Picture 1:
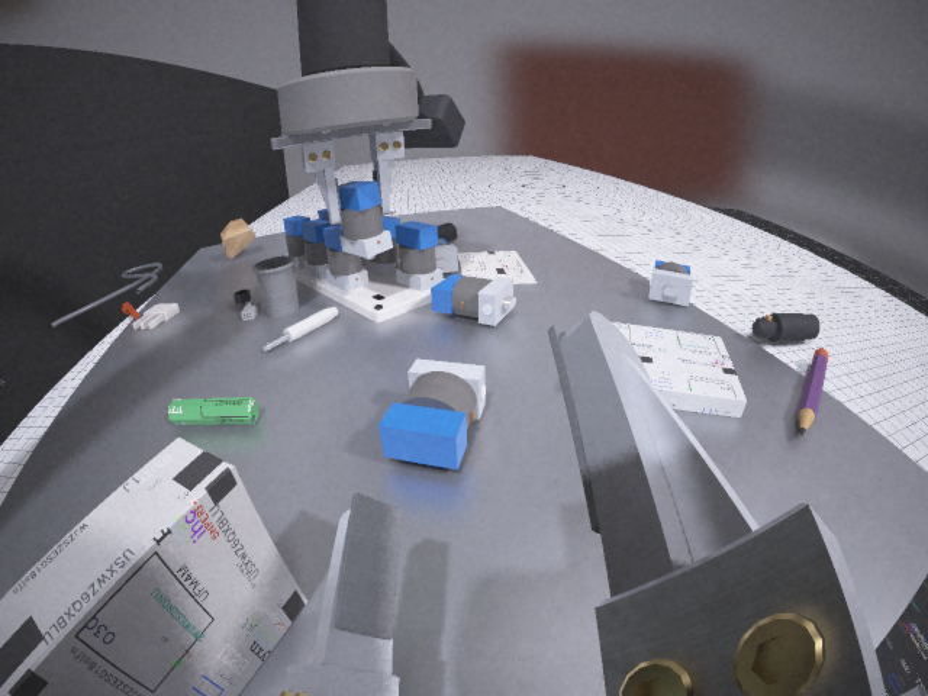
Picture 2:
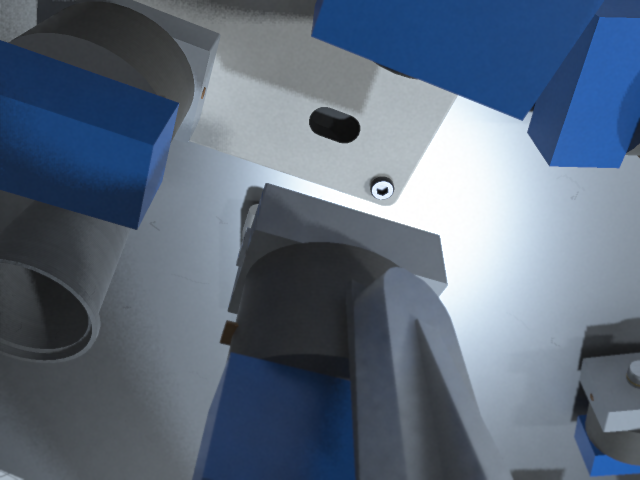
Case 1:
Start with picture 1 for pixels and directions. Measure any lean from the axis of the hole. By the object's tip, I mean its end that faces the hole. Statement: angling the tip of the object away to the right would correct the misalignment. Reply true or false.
false

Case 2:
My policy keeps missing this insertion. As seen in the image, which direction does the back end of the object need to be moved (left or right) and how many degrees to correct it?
Right, 5 degrees

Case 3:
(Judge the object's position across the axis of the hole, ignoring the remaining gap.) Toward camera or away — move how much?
4.7 mm away from the camera.

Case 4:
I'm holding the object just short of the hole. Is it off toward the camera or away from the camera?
It's off toward the camera.

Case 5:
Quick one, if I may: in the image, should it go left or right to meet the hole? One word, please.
right

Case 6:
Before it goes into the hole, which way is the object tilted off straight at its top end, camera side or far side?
Camera side

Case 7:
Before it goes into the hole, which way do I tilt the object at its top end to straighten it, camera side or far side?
Far side

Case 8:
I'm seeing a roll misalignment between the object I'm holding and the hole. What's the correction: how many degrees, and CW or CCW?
2° CW

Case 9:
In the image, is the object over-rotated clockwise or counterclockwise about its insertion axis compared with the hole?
counterclockwise

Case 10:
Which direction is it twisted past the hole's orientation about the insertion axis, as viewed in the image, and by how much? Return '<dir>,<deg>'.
counterclockwise,2

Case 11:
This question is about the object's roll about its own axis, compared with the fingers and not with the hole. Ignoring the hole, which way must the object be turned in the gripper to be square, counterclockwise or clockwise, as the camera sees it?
It must be turned clockwise in the gripper.
